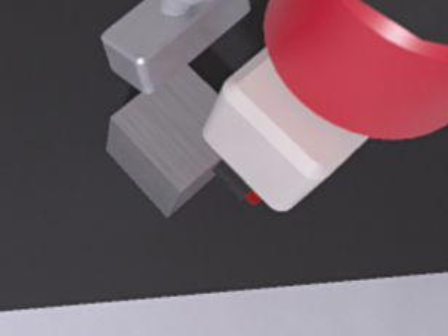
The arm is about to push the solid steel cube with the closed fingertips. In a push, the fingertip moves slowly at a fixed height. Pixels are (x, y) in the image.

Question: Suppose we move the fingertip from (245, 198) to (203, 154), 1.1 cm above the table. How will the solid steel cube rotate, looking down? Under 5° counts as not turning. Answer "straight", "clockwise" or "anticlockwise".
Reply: anticlockwise
